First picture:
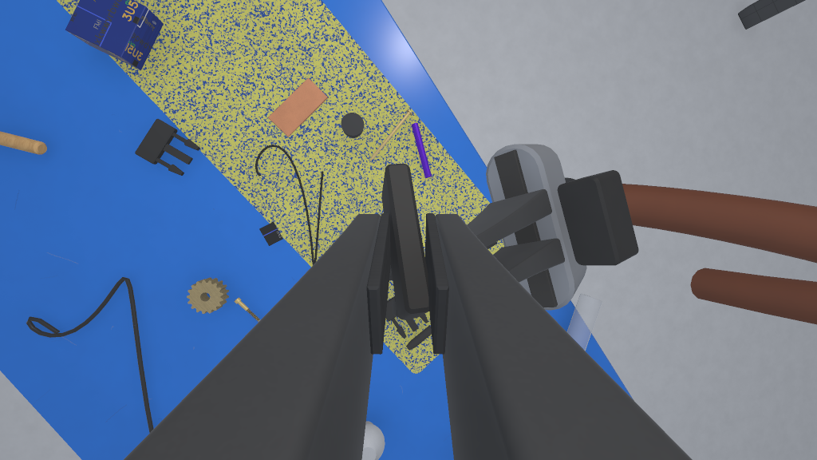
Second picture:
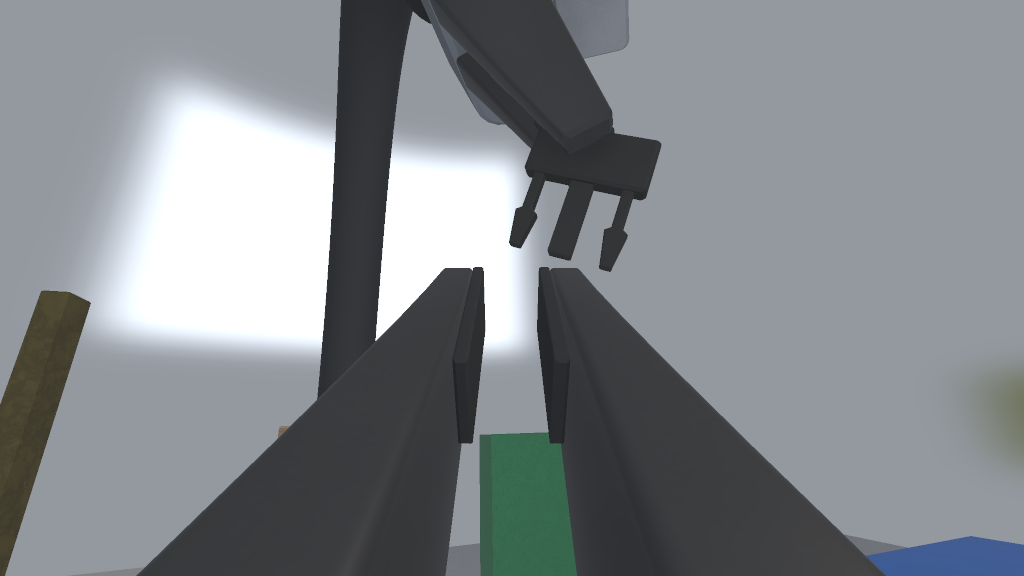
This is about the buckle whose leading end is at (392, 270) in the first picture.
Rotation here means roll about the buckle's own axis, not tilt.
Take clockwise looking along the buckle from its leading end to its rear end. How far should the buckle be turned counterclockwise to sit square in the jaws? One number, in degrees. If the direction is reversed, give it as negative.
+9
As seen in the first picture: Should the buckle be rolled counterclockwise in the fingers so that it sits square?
no
